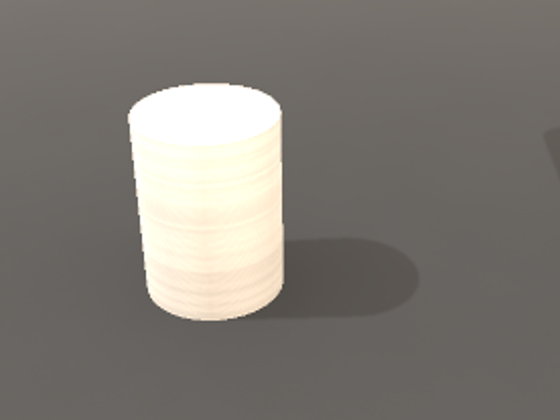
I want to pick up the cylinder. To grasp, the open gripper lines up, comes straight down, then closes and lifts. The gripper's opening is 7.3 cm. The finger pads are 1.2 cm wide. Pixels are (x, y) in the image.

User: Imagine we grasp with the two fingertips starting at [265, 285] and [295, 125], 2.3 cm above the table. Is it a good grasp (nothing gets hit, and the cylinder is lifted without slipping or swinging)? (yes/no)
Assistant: no
